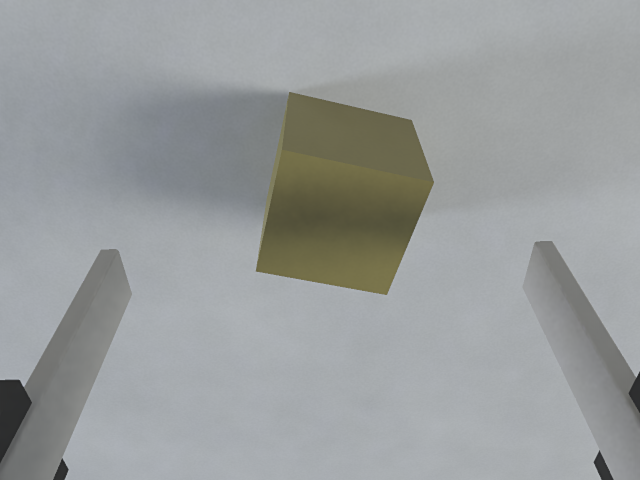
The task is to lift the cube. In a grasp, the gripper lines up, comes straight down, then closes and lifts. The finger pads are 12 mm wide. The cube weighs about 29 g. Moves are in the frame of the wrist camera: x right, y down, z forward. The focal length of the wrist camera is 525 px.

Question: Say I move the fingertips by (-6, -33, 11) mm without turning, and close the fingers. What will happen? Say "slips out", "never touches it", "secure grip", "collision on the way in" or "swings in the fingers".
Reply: slips out
